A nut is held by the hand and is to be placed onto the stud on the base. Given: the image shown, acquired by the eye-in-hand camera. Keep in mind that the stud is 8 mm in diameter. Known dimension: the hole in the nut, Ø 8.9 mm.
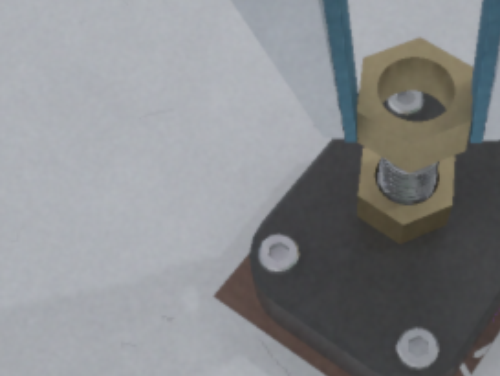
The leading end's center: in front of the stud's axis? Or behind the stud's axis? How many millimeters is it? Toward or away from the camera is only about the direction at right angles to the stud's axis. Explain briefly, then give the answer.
Leading end at (413, 121), stud at (411, 147)
Gap along the axis ≈ 8.6 mm
Pushed straight on, it lands at (407, 155)
Its miss has a component of 8.6 px toward the viewer
Scale that way ≈ 6.76 px/mm
Offset = 8.6 / 6.76 = 1.3 mm
So: In front, 1.3 mm

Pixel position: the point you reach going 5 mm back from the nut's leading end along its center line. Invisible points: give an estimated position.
(415, 97)

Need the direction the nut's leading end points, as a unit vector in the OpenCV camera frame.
[-0.05, 0.47, 0.88]

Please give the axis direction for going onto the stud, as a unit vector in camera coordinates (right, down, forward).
[-0.08, 0.44, 0.89]

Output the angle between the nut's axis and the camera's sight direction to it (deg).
33°

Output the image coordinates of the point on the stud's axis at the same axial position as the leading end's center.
(417, 112)

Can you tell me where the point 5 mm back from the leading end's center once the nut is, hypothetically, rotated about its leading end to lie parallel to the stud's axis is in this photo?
(416, 98)

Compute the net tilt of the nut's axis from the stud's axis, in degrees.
2°
